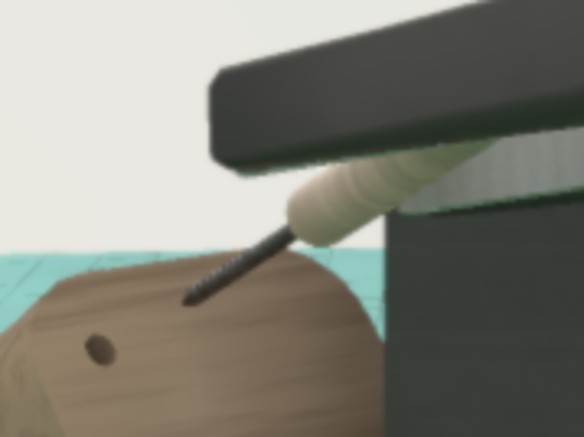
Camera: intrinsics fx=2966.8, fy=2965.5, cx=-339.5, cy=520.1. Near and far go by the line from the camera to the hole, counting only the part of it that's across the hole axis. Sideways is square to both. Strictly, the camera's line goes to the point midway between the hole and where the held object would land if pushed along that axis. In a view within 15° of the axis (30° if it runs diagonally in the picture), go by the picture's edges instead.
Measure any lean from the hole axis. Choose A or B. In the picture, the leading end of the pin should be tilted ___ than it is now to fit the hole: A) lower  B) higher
A
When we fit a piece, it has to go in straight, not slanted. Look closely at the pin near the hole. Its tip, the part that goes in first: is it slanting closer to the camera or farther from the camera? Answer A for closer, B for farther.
B
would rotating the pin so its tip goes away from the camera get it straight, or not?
no
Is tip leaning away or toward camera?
away
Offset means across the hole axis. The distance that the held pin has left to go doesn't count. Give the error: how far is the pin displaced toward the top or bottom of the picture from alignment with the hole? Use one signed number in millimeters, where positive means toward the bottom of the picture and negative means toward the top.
+2.1 mm
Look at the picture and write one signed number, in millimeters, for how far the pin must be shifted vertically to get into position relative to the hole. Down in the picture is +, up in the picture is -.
-2.1 mm
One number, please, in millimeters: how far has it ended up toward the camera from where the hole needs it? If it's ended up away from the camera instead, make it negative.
-2.6 mm
